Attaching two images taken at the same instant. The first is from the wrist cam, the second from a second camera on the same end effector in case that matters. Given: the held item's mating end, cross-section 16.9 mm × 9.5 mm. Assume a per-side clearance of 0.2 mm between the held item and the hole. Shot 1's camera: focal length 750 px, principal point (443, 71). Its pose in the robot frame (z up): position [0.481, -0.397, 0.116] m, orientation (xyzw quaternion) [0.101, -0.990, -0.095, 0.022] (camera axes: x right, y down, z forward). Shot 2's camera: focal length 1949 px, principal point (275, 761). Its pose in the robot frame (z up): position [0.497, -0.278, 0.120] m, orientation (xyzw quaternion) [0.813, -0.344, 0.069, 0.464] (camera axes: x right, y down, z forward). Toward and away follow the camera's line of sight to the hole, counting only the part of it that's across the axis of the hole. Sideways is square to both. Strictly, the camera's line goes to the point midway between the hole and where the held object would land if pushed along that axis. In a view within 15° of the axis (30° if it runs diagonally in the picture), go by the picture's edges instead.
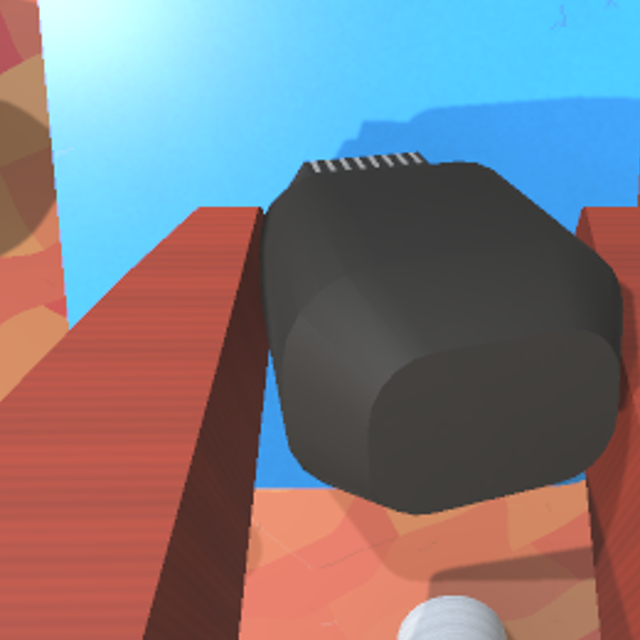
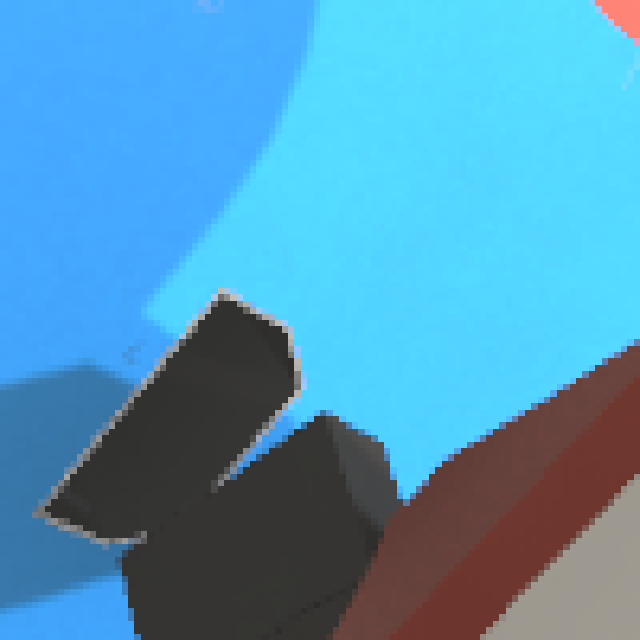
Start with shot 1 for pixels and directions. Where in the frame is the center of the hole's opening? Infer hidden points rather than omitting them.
(365, 226)
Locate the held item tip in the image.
(362, 199)
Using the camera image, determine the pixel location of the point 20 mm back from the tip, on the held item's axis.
(415, 285)
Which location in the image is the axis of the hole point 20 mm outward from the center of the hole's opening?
(346, 319)
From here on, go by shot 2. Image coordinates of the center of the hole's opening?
(184, 433)
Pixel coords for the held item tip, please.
(267, 507)
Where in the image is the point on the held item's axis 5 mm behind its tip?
(286, 575)
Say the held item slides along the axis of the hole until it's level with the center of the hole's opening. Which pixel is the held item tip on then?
(235, 460)
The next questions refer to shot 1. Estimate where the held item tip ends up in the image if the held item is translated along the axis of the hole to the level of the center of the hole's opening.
(365, 184)
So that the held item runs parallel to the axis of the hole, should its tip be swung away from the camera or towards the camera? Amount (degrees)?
4 degrees towards
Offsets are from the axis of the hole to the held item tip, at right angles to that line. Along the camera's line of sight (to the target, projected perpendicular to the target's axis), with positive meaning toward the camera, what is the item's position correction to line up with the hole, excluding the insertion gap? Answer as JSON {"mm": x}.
{"mm": -4.8}
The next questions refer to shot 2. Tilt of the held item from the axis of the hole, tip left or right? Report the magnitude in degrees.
15 degrees right
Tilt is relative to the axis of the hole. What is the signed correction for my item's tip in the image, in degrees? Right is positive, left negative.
-15°
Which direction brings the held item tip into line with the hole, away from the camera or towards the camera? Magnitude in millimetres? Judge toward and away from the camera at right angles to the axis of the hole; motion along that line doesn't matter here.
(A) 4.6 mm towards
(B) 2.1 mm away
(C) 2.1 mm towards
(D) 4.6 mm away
A
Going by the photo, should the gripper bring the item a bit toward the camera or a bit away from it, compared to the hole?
A bit toward the camera, 4.6 mm.
